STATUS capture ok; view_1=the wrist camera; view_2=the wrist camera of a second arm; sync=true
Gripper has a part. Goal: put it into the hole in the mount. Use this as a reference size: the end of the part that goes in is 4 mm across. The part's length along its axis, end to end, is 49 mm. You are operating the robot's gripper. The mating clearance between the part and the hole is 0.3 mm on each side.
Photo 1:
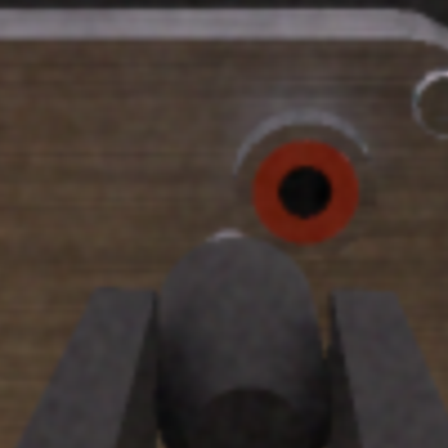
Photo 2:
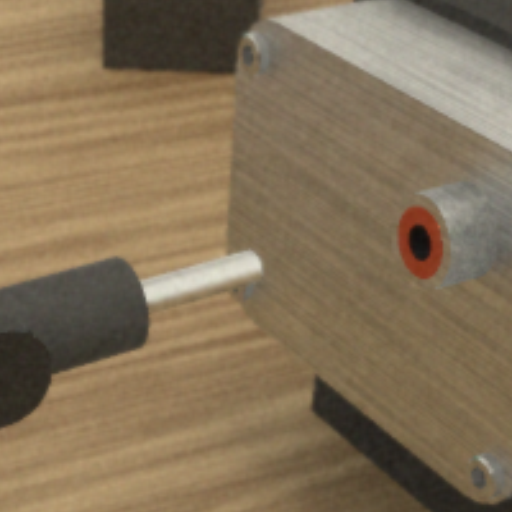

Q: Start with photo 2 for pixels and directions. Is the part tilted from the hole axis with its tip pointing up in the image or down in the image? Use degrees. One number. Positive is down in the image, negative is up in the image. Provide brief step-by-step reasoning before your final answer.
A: Tip at (256, 265)
20 mm back along its center line: (110, 307)
If it were straight, that would be at (108, 302)
The difference has a component of 5.2 px down in the image
At about 8.86 px/mm, that's 5.2 / 8.86 = 0.6 mm
Its back end leans asin(0.6 / 20) = 2° that way, so its tip points up in the image
Final answer: -2

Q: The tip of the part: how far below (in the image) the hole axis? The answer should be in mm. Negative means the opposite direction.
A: -2.2

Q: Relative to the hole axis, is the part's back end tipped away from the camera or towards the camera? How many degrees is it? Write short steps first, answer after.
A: Tip at (256, 265)
20 mm back along its center line: (110, 307)
If it were straight, that would be at (108, 302)
The difference has a component of 0.8 px towards the camera
At about 3.59 px/mm, that's 0.8 / 3.59 = 0.2 mm
Its back end leans asin(0.2 / 20) = 1° that way, so its tip points away from the camera
Final answer: 1° towards

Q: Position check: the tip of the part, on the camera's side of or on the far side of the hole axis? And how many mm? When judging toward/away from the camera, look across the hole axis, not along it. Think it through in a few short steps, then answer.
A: Tip at (256, 265), hole at (420, 242)
Gap along the axis ≈ 19.2 mm
Pushed straight in, it lands at (388, 232)
Its miss has a component of 28.8 px away from the camera
Scale that way ≈ 4.87 px/mm
Offset = 28.8 / 4.87 = 5.9 mm
Final answer: 5.9 mm to the far side
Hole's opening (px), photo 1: (305, 192)
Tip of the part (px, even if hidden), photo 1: (229, 254)
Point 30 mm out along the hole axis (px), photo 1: (315, 269)
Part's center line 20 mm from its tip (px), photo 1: (236, 319)
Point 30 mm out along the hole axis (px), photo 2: (205, 297)
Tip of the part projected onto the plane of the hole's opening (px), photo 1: (230, 206)
